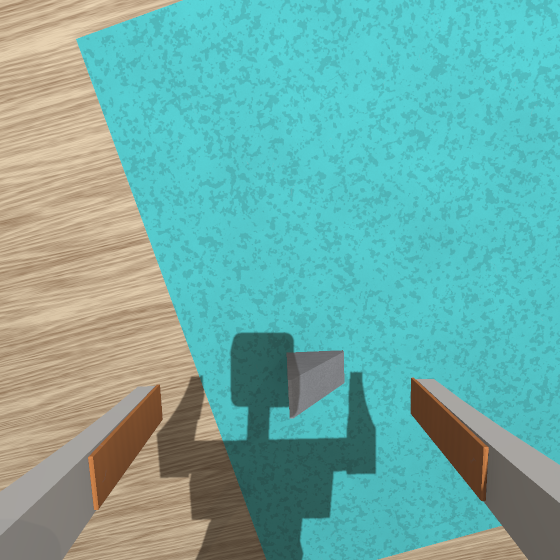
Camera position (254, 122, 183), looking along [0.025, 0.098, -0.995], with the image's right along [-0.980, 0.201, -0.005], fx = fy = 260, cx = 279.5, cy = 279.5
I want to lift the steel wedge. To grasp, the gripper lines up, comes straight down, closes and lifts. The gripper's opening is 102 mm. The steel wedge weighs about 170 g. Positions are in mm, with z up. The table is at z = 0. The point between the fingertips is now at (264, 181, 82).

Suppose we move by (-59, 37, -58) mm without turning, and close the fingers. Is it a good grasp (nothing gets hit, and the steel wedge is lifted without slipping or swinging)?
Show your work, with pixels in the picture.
Open fingertips: (306, 386) and (466, 382)
Their height above the table: 24 mm
Way in: a finger hits the steel wedge at (297, 408).
Answer: No.

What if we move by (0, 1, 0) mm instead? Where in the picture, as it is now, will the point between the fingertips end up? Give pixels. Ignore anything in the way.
(287, 400)

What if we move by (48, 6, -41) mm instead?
(205, 384)

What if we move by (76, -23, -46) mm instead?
(149, 342)

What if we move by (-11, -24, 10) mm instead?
(303, 345)

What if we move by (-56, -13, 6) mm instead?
(426, 347)

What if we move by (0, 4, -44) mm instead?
(286, 363)

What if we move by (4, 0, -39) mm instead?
(277, 360)

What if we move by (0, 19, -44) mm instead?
(290, 387)
